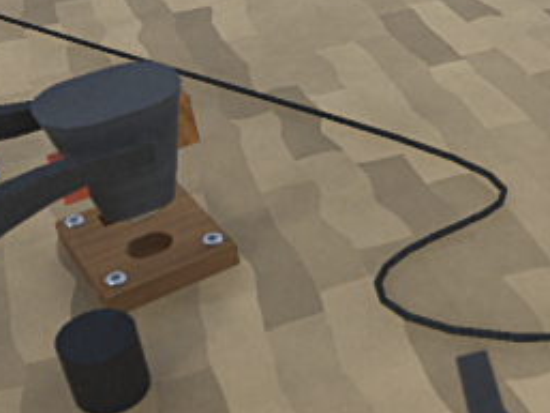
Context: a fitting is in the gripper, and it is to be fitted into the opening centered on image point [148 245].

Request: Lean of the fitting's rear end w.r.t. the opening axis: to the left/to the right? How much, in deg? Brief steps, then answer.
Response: Tip at (142, 218)
30 mm back along its center line: (114, 121)
If it were straight, that would be at (117, 122)
The difference has a component of 2.8 px to the left
At about 3.99 px/mm, that's 2.8 / 3.99 = 0.7 mm
Its rear end leans asin(0.7 / 30) = 1° that way, so its tip points to the right
Final answer: Left, 1 degree

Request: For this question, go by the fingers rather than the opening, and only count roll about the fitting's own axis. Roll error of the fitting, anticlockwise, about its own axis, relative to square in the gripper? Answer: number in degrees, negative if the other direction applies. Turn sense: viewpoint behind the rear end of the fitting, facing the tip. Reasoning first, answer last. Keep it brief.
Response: Across its tip, its midline runs from (132, 222) to (152, 214)
Square in the fingers, that would run from (132, 222) to (152, 214)
So it's rolled about 0°
Final answer: 0

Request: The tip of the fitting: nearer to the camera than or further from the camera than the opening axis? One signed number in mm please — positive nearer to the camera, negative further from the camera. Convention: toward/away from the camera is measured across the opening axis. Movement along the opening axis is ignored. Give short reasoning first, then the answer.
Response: Tip at (142, 218), opening at (148, 245)
Gap along the axis ≈ 28.5 mm
Pushed straight in, it lands at (162, 297)
Its miss has a component of 53.8 px nearer to the camera
Scale that way ≈ 1.94 px/mm
Offset = 53.8 / 1.94 = 27.7 mm
Final answer: 27.7

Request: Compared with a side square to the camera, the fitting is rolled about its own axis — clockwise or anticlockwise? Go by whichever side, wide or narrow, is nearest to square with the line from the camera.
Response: Anticlockwise
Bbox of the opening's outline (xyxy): [124, 231, 172, 258]
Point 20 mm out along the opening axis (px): (135, 192)
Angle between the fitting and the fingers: 89 degrees
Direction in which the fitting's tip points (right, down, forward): [0.11, 0.80, 0.59]
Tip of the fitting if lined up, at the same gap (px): (129, 169)
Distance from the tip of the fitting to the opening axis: 27.7 mm
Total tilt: 2 degrees
